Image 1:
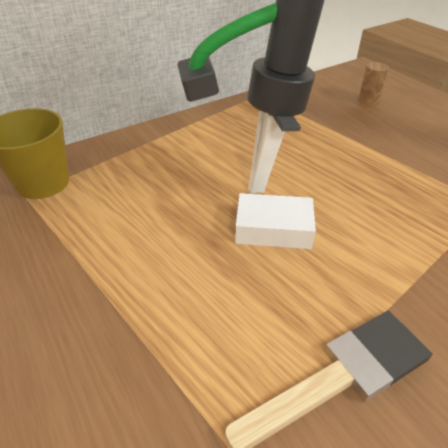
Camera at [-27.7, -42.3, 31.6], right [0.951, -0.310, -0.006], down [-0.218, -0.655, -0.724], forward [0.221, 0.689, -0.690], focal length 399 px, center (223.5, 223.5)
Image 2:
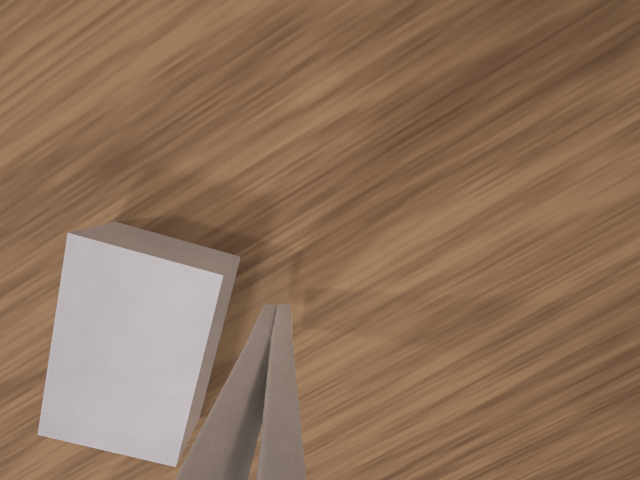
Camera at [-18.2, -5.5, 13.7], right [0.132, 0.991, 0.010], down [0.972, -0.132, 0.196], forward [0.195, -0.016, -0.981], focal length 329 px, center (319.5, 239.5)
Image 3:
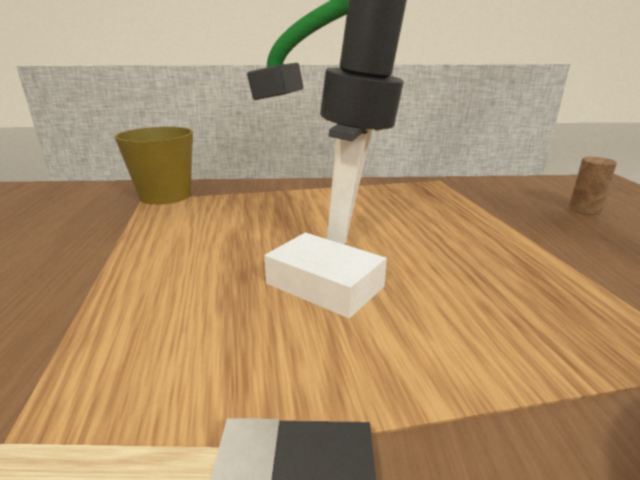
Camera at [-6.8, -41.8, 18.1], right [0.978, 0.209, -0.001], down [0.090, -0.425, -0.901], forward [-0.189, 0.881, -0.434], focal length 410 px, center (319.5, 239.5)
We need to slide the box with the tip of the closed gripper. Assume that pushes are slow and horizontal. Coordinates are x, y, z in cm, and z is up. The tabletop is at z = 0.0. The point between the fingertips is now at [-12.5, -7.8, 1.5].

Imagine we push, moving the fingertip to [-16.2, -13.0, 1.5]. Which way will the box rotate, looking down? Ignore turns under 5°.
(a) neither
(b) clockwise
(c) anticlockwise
c
